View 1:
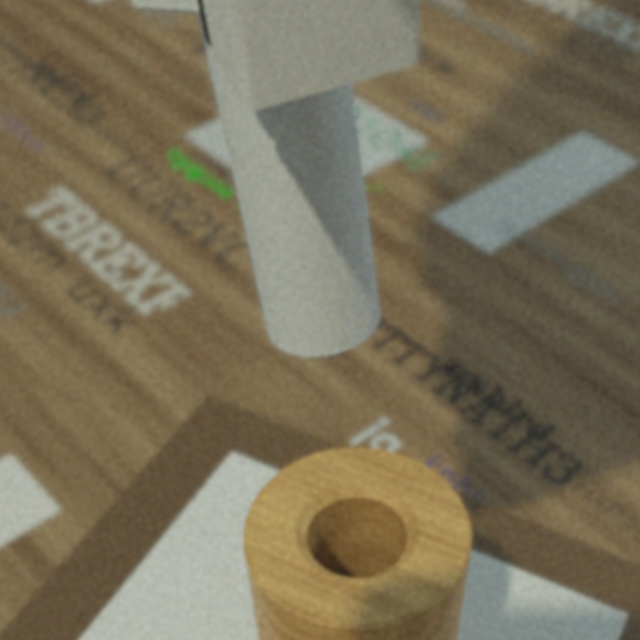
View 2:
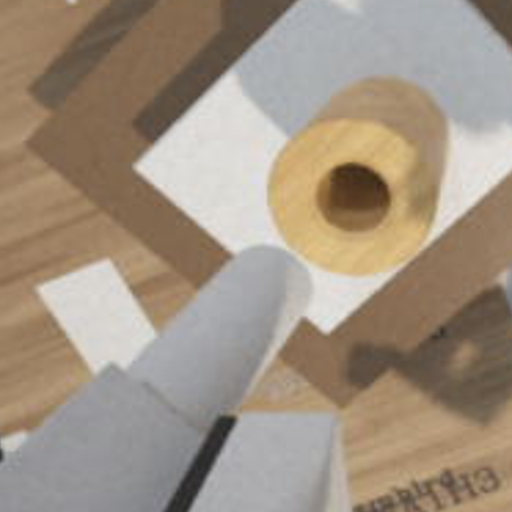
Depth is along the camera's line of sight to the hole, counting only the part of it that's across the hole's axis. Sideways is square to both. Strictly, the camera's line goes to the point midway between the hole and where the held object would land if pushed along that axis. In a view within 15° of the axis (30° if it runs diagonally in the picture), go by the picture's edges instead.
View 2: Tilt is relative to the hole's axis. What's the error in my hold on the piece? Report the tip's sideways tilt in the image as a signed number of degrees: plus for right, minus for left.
4°
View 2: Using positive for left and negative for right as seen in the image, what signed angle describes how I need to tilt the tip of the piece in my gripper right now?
4°
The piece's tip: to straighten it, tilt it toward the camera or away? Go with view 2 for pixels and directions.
Away, by 8°.
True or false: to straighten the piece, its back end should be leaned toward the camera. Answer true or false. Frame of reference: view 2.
true
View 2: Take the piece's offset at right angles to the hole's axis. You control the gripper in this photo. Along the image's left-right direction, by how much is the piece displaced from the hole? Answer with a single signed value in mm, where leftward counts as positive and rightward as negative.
+3.8 mm
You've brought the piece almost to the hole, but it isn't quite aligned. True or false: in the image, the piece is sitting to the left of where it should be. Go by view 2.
True
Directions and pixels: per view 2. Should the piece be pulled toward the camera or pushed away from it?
pulled
